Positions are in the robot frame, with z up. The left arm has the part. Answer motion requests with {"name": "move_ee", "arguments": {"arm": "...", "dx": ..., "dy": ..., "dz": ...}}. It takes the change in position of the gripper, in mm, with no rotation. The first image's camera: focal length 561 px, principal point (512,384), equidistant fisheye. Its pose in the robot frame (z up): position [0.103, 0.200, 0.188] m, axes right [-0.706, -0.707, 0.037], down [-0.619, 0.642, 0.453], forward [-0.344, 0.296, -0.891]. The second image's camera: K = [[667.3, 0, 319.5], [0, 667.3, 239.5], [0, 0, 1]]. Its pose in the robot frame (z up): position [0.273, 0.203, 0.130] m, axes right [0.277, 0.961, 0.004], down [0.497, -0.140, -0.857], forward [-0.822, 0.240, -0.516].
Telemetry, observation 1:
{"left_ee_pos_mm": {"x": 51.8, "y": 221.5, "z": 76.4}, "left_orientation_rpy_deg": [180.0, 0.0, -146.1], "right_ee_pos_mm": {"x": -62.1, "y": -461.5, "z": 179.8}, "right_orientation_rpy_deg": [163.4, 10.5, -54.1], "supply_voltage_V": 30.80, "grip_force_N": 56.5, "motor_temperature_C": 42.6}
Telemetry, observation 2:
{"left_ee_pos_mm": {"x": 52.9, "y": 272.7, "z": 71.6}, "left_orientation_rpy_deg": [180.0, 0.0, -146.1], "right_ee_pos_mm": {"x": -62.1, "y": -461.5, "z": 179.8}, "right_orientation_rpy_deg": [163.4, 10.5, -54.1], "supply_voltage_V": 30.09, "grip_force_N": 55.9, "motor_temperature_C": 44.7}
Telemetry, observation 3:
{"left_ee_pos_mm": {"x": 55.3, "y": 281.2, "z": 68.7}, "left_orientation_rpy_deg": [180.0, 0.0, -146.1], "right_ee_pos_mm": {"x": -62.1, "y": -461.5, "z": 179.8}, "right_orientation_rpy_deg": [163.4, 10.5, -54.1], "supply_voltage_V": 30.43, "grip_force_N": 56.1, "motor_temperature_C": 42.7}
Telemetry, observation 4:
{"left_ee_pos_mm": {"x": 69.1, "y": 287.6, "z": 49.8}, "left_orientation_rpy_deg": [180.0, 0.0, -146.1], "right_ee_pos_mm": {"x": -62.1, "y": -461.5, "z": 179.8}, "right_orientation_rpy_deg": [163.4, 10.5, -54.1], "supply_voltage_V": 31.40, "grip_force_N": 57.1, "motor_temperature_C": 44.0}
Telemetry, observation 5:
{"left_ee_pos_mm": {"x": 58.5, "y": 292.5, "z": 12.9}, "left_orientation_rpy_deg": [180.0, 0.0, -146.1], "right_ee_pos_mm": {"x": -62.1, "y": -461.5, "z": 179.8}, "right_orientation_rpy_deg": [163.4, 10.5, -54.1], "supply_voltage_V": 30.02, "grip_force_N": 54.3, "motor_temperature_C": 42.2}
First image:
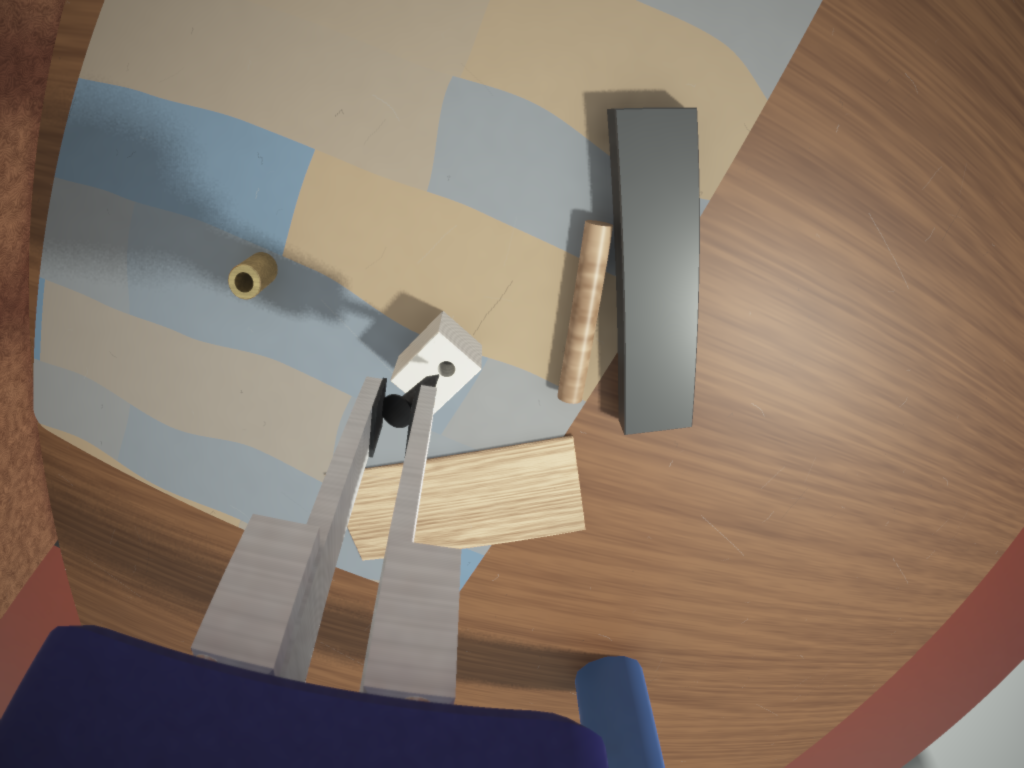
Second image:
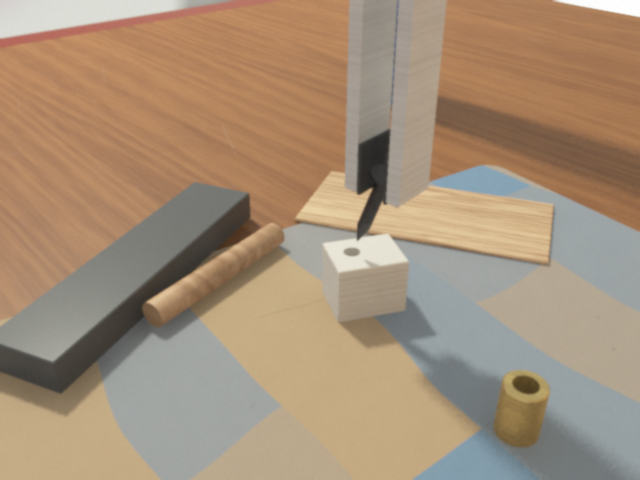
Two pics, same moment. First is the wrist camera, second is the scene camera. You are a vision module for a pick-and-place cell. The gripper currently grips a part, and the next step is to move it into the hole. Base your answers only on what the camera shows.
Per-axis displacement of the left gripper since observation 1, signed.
{"x": 6.7, "y": 71.0, "z": -63.5}

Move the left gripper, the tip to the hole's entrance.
{"name": "move_ee", "arguments": {"arm": "left", "dx": -2.3, "dy": -1.4, "dz": -6.7}}
